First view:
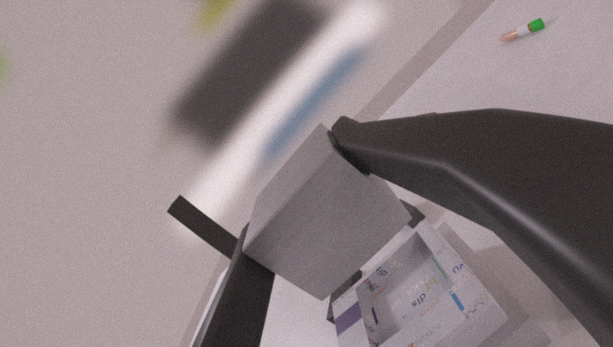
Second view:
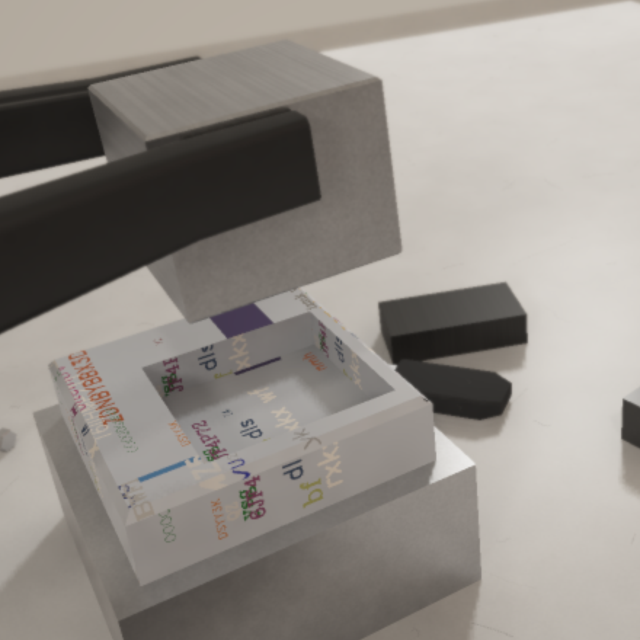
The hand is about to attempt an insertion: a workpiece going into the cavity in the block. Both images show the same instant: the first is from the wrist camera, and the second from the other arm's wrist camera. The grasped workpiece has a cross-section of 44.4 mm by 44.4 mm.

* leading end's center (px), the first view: (355, 231)
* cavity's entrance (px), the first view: (397, 287)
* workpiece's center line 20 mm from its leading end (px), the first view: (318, 203)
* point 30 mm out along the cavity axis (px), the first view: (351, 254)
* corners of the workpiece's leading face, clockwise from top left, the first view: (379, 174), (411, 219), (324, 299), (316, 239)
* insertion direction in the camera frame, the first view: [0.76, 0.62, 0.21]
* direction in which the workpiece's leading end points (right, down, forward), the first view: [0.76, 0.60, 0.24]
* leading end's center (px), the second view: (259, 249)
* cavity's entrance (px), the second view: (263, 378)
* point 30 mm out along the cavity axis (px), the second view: (243, 262)
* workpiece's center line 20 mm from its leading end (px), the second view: (241, 159)
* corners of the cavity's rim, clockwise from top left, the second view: (141, 367), (309, 311), (395, 390), (204, 464)
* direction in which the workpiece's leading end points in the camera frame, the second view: [0.11, 0.88, 0.46]
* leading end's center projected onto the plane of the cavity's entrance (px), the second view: (282, 393)
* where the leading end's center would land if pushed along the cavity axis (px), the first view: (409, 274)
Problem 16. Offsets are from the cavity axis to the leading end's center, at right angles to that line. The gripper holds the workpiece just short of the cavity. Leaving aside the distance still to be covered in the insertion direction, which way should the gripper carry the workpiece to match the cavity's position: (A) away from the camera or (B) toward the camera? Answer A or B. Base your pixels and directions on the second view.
A
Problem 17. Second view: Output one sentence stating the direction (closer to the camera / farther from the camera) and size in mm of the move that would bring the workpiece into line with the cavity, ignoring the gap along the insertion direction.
Move it 7.6 mm farther from the camera.
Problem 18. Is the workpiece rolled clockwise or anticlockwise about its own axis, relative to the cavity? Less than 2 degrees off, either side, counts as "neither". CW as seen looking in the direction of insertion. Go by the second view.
neither
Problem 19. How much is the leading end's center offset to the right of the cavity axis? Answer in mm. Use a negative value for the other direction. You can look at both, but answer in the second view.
3.7
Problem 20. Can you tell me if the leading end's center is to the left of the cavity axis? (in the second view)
no
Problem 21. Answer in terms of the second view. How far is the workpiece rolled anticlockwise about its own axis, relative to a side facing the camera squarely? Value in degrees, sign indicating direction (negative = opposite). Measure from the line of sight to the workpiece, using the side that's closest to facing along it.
16
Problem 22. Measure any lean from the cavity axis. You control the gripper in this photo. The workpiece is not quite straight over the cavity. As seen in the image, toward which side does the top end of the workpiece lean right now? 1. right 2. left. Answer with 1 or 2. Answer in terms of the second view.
2
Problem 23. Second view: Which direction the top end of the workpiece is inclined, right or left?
It is inclined to the left.
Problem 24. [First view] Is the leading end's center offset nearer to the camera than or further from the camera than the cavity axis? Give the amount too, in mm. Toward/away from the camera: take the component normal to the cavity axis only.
1.4 mm nearer
